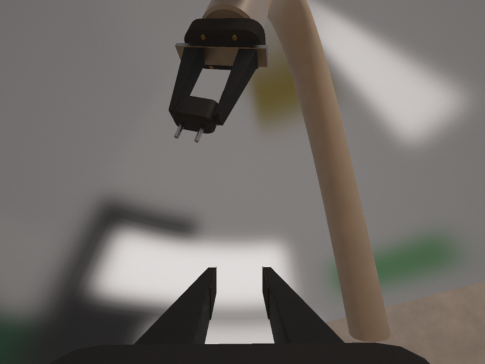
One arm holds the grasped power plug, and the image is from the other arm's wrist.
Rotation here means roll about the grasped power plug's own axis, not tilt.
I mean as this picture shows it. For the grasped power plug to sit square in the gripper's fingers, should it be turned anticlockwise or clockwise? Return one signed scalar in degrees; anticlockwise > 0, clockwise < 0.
6
